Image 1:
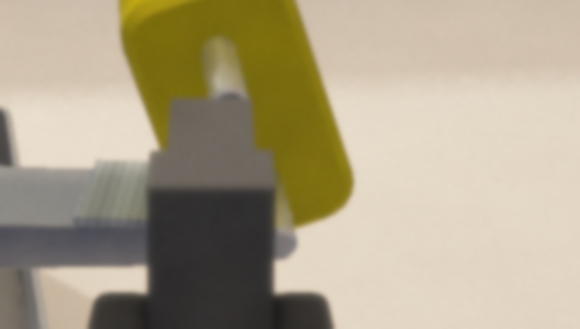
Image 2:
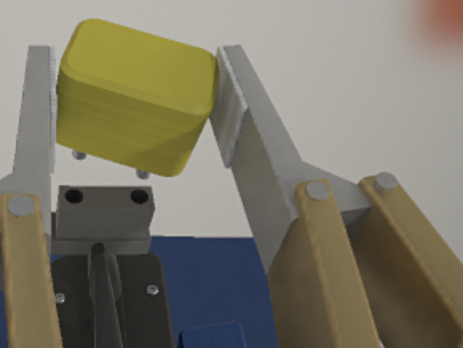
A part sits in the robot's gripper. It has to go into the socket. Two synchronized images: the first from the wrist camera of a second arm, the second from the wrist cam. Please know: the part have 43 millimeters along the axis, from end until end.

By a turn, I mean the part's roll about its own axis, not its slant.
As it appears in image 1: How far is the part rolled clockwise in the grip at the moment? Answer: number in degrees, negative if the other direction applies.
-19
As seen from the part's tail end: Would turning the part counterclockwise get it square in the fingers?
yes
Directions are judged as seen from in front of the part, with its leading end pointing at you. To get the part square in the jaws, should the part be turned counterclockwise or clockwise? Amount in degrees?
clockwise, 19 deg
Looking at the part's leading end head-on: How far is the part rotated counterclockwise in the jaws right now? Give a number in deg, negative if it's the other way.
19
